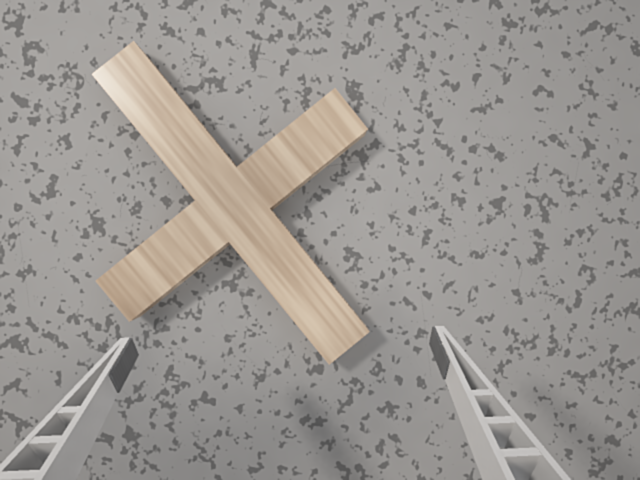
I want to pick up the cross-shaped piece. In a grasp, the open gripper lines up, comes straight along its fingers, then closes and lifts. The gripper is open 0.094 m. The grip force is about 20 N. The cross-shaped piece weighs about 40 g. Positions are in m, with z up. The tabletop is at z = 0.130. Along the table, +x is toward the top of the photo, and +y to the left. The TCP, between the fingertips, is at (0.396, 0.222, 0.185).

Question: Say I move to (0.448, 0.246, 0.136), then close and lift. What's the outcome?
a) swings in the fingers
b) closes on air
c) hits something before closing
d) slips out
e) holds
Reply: e
